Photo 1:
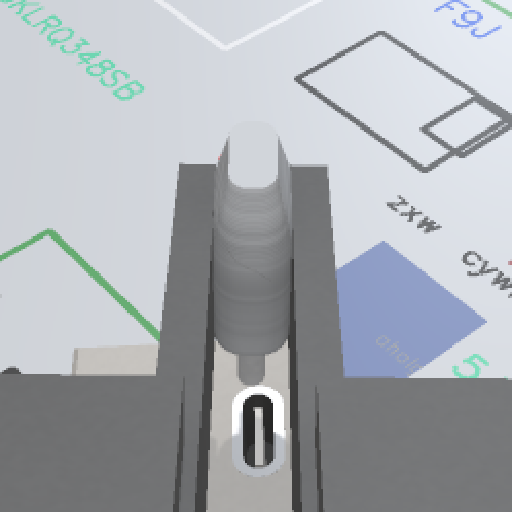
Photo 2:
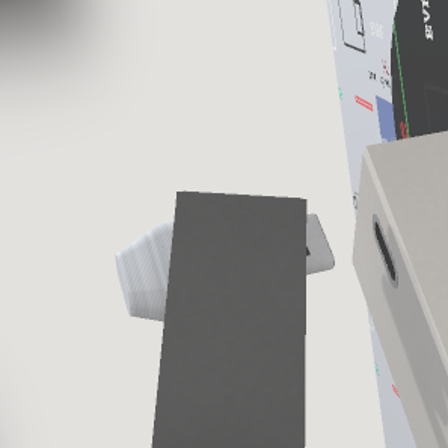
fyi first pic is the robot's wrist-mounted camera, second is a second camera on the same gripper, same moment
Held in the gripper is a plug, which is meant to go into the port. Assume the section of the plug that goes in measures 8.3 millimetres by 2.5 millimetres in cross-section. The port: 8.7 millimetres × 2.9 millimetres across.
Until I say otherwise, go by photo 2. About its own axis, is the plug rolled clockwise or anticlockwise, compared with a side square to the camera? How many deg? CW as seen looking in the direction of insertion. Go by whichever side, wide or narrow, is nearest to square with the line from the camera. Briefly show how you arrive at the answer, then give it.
Across its tip, its midline runs from (314, 215) to (335, 266)
Square to the camera, that would run from (317, 208) to (331, 272)
So it's rolled about 33° anticlockwise
Answer: Anticlockwise, 33°
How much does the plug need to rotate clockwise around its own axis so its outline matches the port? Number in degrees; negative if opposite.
-1
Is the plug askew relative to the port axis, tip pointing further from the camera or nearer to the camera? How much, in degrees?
Further, 5°
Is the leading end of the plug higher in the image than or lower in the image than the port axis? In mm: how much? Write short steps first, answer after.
Tip at (324, 240), port at (385, 250)
Gap along the axis ≈ 6.9 mm
Pushed straight in, it lands at (376, 229)
Its miss has a component of 22.3 px toward the top of the picture
Scale that way ≈ 7.95 px/mm
Offset = 22.3 / 7.95 = 2.8 mm
Answer: Higher, 2.8 mm
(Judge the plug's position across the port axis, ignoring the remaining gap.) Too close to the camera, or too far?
Too far.
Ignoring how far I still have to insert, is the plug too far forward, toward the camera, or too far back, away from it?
It's too far back.
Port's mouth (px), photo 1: (258, 430)
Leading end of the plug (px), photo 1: (251, 351)
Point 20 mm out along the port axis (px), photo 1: (246, 278)
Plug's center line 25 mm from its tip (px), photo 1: (253, 159)
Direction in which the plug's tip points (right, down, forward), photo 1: [-0.01, 0.79, 0.62]
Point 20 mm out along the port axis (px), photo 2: (228, 283)
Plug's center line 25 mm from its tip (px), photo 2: (127, 283)
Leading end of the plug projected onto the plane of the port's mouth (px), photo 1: (255, 400)
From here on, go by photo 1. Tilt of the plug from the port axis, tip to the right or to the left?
Left
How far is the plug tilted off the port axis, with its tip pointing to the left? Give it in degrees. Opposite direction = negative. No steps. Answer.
3
